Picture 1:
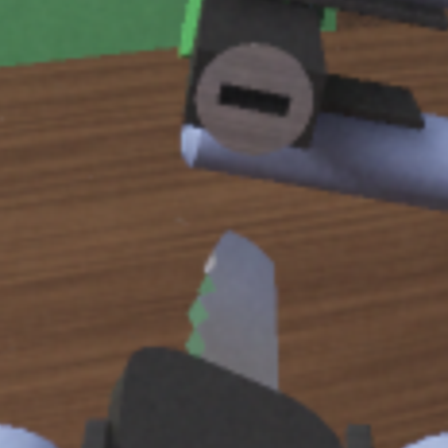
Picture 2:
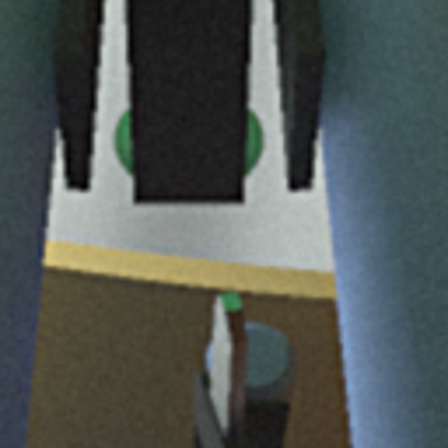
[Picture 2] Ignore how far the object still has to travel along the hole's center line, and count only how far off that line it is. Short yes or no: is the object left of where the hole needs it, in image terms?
No
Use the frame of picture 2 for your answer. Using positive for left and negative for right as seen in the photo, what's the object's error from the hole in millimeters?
-4.5 mm
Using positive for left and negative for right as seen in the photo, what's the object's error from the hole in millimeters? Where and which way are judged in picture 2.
-4.5 mm
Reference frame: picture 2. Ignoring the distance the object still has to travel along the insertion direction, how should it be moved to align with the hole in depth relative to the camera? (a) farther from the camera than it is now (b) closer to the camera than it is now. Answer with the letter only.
b
